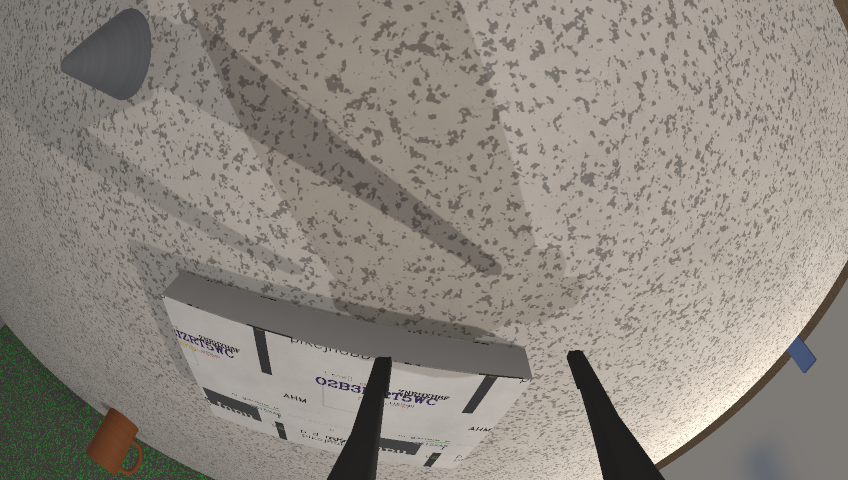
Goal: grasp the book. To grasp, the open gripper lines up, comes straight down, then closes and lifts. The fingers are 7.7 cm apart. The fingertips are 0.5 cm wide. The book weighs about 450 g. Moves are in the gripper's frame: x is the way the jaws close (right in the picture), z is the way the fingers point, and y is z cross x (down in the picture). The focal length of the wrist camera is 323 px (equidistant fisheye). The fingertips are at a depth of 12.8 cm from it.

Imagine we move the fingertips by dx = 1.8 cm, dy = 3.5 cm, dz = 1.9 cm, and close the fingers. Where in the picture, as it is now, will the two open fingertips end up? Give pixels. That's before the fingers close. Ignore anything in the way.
(434, 372) and (569, 365)

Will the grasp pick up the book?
No
